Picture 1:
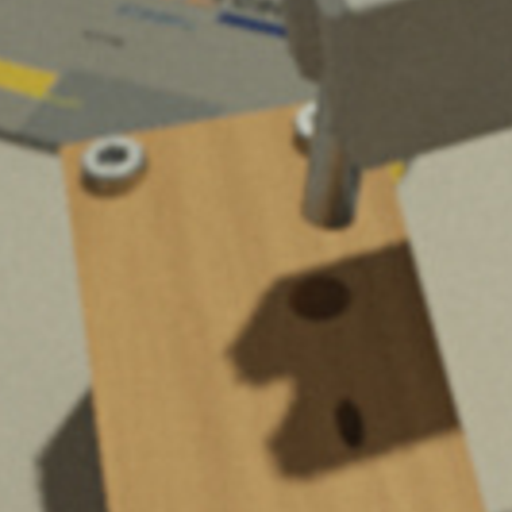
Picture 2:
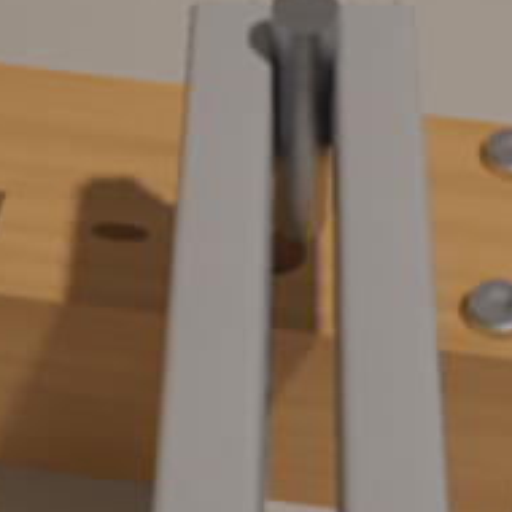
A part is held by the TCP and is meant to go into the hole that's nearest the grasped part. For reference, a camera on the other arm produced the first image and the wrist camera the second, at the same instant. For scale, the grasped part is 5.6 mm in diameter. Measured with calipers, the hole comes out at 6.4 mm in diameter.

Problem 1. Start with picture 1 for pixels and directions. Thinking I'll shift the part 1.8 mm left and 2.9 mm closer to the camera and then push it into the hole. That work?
Not yet. Swing the part's upper end 13.3° left and 3.9° closer to the camera, pivoting on its lower end. Then make that move, and push it straight in.

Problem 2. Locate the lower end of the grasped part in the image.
(328, 213)

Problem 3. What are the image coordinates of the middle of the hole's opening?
(320, 298)

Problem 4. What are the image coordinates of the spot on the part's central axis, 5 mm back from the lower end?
(334, 172)

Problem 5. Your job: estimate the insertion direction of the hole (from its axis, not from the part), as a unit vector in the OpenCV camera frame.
[0.06, 0.65, 0.76]

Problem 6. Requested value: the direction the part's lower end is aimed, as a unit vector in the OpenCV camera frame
[-0.17, 0.71, 0.68]

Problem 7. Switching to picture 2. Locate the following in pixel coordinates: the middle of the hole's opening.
(277, 251)

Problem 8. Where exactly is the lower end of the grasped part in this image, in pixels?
(299, 216)

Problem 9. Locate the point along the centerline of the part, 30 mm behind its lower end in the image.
(303, 55)

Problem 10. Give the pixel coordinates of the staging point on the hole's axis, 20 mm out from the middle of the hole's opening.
(275, 119)

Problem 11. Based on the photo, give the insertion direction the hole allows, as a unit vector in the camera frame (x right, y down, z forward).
[-0.05, 0.70, 0.71]

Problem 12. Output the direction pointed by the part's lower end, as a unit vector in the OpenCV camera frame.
[-0.07, 0.51, 0.86]

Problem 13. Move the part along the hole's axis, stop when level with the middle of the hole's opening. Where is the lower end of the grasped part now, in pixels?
(299, 269)

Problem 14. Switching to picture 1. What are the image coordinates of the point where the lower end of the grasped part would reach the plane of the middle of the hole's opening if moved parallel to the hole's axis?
(335, 275)

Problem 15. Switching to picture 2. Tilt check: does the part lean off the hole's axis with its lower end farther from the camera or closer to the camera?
farther

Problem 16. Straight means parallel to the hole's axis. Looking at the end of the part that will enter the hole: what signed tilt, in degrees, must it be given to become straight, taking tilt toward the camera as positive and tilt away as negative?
13.9°
